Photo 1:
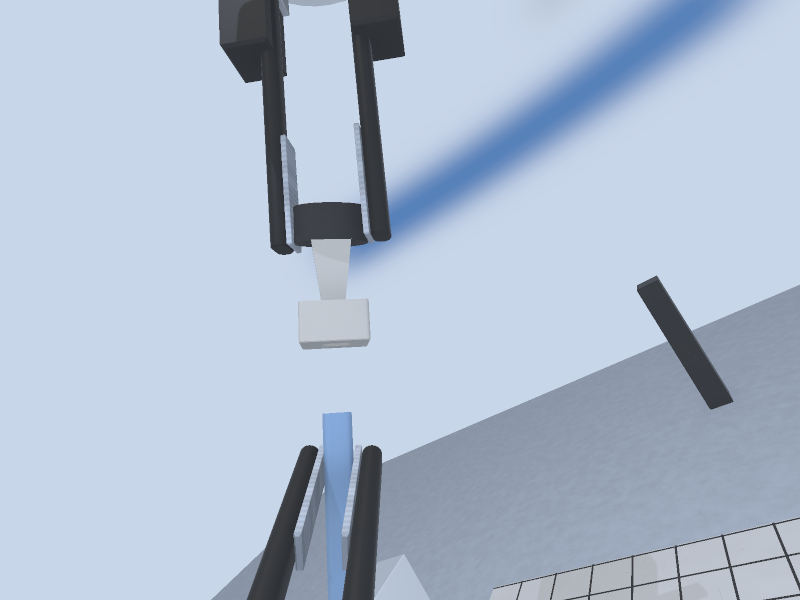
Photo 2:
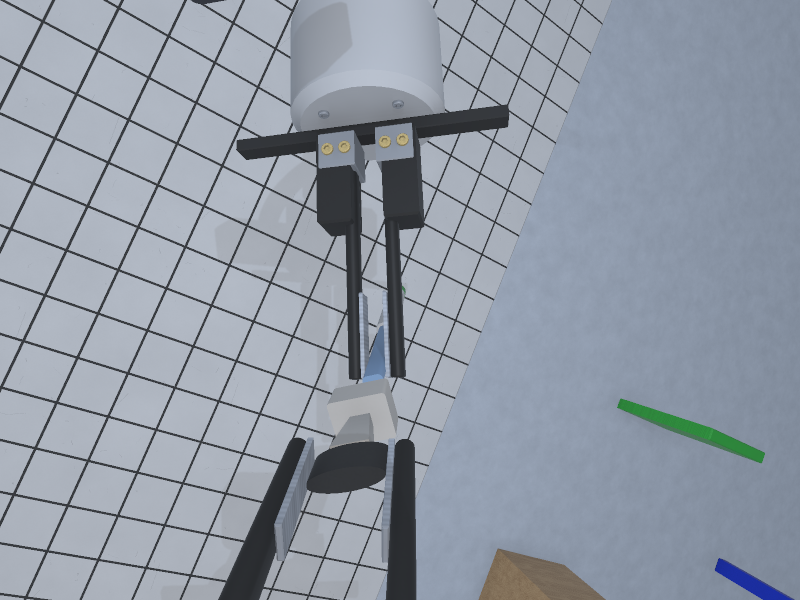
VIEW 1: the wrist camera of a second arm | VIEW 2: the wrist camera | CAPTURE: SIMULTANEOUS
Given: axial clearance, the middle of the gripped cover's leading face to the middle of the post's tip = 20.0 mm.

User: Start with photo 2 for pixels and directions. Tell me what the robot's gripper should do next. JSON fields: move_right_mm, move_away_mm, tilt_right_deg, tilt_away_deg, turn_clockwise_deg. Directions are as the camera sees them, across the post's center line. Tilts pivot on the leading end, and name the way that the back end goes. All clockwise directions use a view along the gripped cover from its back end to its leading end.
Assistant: {"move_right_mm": 0.2, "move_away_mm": 0.0, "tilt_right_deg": 0, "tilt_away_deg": 0, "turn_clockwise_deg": 0}
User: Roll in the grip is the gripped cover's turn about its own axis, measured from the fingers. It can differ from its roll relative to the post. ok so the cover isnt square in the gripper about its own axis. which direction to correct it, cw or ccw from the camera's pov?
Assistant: cw
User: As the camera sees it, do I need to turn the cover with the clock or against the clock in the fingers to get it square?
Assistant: with
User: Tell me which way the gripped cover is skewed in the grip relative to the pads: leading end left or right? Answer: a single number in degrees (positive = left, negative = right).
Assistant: -2
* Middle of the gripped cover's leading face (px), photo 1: [335, 344]
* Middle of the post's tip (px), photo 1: [337, 412]
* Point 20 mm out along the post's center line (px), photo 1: [334, 344]
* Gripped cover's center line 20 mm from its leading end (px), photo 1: [332, 280]
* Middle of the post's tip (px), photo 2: [373, 381]
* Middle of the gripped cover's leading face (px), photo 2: [366, 404]
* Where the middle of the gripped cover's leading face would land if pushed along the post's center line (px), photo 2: [372, 380]
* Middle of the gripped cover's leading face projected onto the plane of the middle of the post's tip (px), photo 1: [337, 412]
